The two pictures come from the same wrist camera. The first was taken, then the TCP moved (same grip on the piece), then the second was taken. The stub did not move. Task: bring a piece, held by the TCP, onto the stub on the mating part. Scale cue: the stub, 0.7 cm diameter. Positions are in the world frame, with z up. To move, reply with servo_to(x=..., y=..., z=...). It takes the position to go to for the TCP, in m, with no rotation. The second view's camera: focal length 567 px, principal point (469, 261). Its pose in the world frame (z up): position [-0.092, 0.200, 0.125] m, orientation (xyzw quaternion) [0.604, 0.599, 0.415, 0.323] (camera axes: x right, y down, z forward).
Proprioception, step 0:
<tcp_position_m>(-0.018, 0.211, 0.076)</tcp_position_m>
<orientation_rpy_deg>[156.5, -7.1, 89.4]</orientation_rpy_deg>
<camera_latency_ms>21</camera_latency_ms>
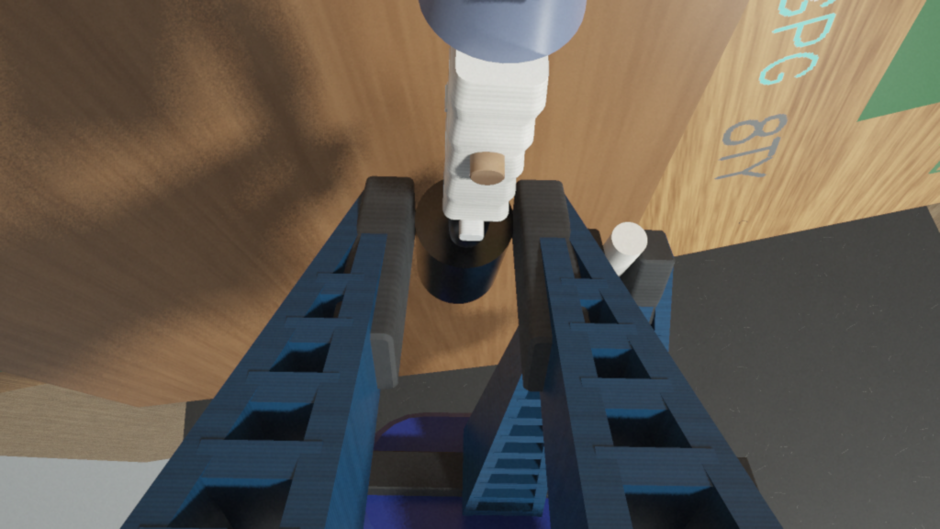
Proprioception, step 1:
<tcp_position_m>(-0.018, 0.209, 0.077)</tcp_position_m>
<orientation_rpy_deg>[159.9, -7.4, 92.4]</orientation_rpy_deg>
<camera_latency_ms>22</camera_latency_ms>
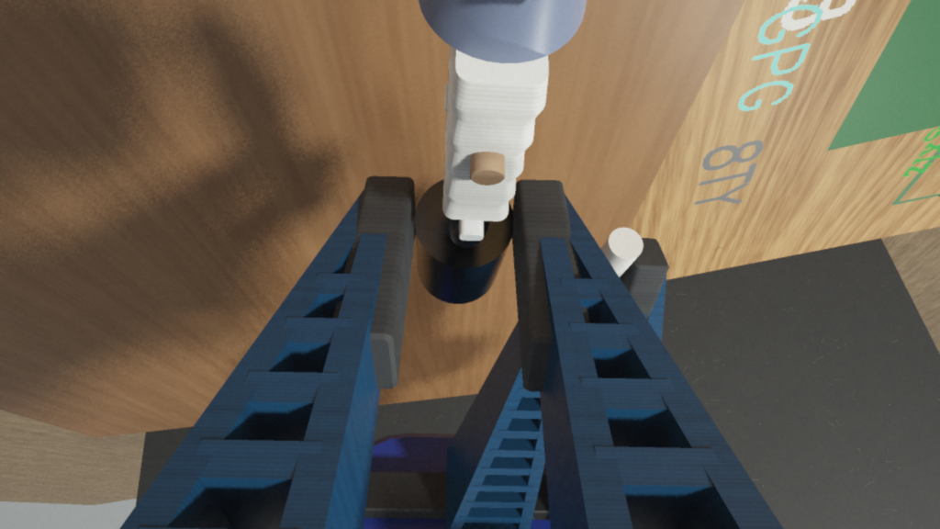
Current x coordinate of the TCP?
-0.018

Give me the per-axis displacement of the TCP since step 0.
(0.000, -0.002, 0.001)

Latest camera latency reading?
22 ms
